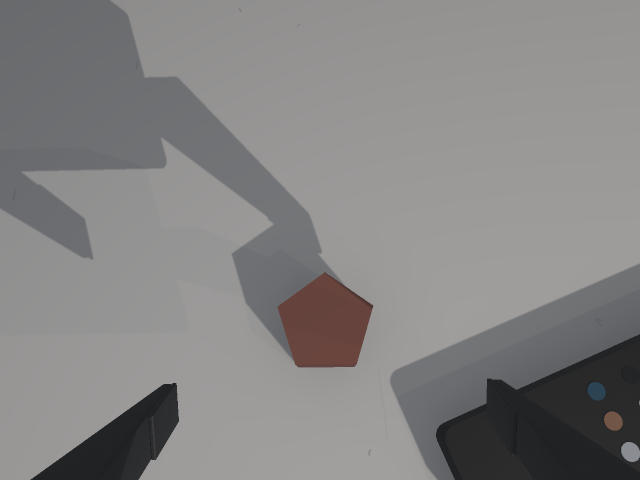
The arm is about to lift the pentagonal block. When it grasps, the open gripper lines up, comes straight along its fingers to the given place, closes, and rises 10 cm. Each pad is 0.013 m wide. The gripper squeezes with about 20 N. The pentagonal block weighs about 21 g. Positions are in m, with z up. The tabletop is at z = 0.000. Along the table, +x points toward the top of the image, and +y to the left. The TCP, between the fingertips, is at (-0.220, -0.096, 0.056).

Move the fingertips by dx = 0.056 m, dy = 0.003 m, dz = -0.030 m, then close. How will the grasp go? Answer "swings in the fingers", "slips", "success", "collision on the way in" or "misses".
misses

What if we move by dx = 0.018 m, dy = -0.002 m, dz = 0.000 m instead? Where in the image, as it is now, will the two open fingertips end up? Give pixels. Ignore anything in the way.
(187, 344) and (484, 339)

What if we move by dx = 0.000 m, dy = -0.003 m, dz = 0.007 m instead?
(180, 402) and (502, 397)
